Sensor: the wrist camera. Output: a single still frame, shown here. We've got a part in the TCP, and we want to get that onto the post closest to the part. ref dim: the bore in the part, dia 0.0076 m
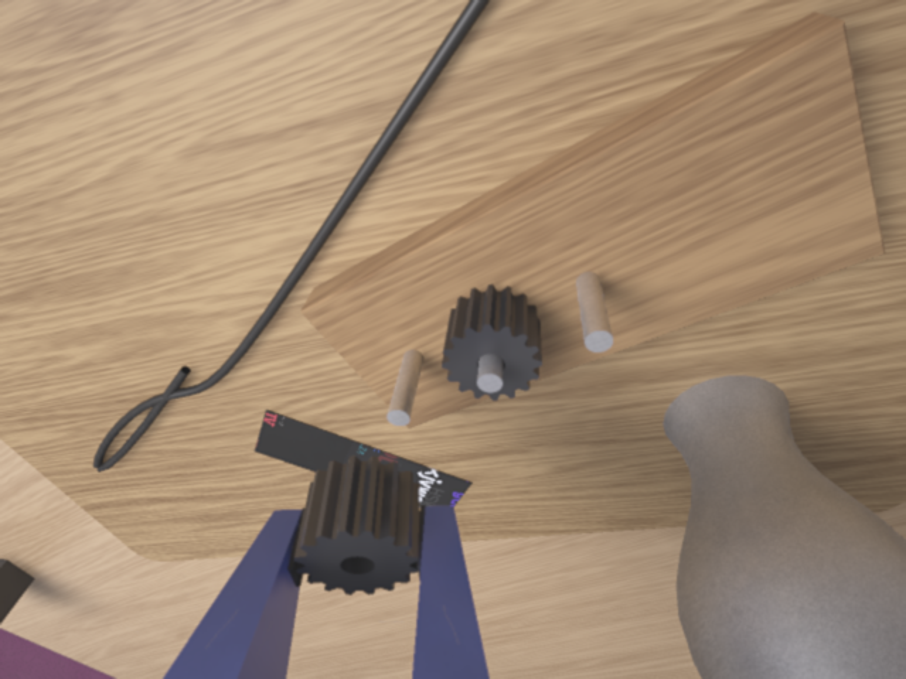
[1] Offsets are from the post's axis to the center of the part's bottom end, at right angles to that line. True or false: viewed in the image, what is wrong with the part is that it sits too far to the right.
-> False
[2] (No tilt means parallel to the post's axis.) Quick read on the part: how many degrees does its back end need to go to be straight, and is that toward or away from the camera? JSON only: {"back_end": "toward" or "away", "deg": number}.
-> {"back_end": "away", "deg": 2}
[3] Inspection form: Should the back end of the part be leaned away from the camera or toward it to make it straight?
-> The back end should be leaned 2° away from the camera.
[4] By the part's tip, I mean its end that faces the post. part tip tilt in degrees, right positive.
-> -8
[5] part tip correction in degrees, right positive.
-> 8
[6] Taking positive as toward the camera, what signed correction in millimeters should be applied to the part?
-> +2.0 mm
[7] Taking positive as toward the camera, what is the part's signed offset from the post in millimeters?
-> -2.0 mm
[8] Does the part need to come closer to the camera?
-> Yes.
